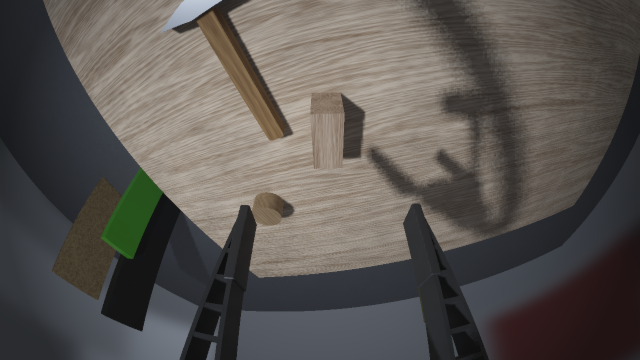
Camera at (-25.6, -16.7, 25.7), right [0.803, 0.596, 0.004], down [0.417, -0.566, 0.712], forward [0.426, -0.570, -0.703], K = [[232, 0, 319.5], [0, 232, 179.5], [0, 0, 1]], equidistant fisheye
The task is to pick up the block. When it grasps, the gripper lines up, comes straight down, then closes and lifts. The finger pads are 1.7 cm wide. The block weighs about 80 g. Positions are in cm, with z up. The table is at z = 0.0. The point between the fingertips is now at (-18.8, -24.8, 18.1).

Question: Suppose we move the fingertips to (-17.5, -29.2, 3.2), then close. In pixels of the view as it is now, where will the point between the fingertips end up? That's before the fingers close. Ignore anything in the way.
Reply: (311, 131)

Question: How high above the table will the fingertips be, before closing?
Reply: 3.2 cm

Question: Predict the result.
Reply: It's held firmly, and lifts cleanly.

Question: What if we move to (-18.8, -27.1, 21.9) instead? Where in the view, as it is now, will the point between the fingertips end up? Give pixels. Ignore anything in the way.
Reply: (306, 291)

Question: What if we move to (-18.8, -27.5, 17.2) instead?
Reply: (304, 224)

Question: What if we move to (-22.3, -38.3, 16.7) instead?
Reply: (214, 254)

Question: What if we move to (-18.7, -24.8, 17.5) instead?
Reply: (332, 208)

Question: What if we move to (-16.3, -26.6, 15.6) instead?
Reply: (342, 211)

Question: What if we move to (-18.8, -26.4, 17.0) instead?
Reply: (314, 213)

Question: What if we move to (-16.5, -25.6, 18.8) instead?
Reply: (352, 243)

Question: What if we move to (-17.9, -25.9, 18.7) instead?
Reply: (331, 238)
